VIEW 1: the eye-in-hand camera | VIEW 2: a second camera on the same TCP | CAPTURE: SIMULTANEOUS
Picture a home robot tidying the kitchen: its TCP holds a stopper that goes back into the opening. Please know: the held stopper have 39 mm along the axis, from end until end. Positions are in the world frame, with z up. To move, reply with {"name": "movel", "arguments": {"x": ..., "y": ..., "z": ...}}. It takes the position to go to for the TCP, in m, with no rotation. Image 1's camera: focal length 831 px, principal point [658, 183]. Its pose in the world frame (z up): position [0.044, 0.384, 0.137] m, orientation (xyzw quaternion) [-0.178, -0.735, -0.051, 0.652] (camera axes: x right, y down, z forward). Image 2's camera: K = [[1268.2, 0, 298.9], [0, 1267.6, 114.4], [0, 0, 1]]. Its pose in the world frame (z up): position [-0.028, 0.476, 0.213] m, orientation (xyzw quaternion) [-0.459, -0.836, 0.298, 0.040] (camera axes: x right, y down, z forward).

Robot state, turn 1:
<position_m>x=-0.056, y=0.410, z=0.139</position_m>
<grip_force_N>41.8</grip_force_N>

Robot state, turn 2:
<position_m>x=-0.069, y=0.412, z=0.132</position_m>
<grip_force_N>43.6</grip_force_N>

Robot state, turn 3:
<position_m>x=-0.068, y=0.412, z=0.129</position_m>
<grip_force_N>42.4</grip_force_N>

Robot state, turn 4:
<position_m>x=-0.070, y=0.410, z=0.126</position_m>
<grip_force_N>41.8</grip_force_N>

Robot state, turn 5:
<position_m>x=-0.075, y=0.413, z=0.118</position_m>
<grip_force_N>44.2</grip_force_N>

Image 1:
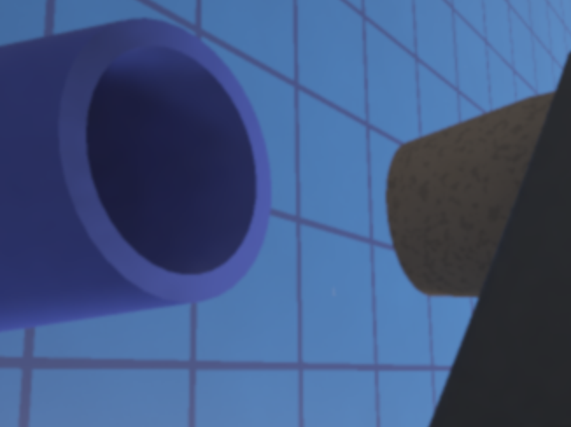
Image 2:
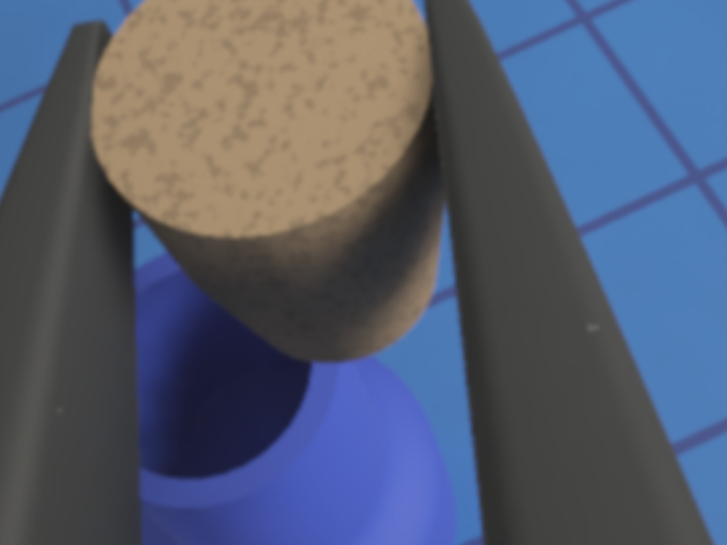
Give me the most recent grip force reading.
44.2 N

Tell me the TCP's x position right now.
-0.075

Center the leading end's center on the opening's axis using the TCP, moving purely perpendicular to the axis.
{"name": "movel", "arguments": {"x": -0.061, "y": 0.396, "z": 0.118}}

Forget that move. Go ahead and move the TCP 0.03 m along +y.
{"name": "movel", "arguments": {"x": -0.075, "y": 0.443, "z": 0.118}}
